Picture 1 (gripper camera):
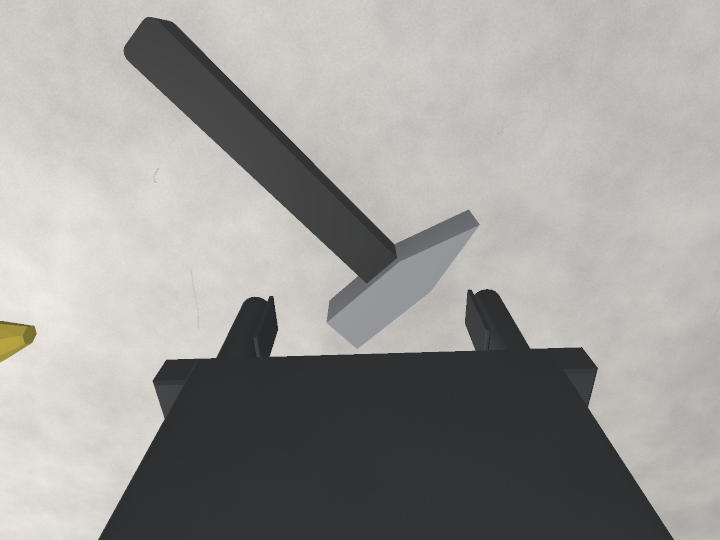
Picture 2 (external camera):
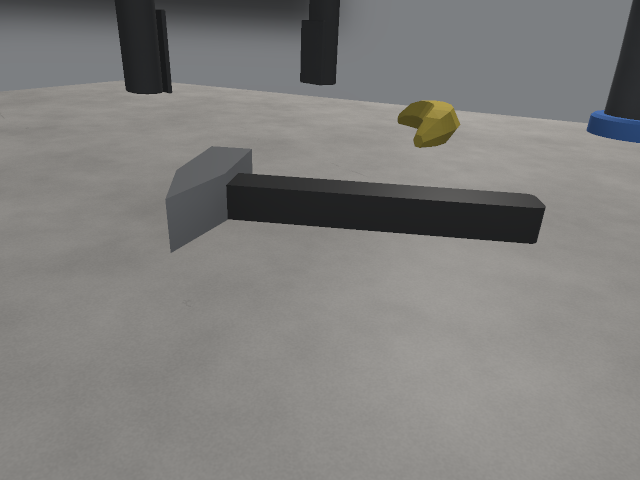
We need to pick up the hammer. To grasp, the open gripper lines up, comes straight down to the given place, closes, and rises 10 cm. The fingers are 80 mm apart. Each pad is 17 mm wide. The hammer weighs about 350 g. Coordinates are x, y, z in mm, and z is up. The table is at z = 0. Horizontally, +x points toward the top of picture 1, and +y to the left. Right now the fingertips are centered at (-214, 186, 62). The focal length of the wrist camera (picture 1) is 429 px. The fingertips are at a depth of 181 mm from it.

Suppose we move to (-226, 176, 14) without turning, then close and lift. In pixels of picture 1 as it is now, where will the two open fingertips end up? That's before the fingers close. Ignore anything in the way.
(311, 285) and (461, 280)

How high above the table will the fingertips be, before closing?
14 mm

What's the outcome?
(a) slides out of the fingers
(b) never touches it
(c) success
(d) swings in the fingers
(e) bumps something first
c

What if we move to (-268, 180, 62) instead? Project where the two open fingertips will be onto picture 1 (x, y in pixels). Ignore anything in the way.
(297, 409) and (465, 405)

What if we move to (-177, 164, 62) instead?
(323, 231) and (532, 224)
